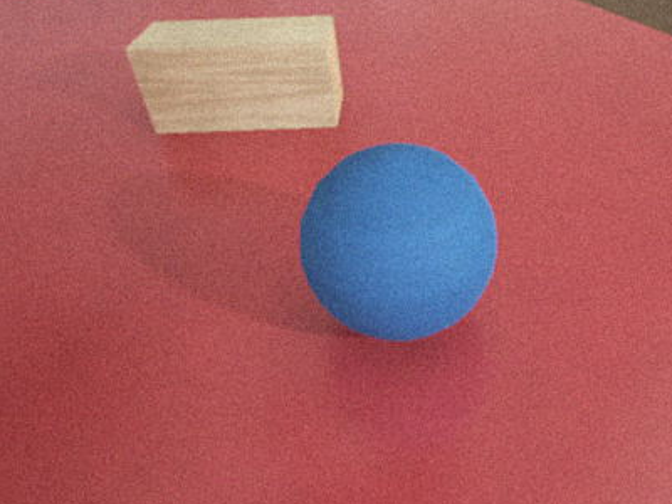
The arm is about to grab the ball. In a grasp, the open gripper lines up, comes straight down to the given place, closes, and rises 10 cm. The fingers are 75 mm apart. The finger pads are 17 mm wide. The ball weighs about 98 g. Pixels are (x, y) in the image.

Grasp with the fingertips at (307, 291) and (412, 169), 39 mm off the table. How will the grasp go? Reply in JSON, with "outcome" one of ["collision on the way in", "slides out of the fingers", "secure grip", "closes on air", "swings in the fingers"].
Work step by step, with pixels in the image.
Way in: clear.
The fingers overlap it by 29 mm from their tips.
Width at the pads: 65 mm
Once gripped, the pads press on it about 10° from head-on.
Weight: about 98 g
Center of mass: (398, 242), 12 mm horizontally from the middle of where it's gripped
The pads can hold that.
Answer: {"outcome": "secure grip"}
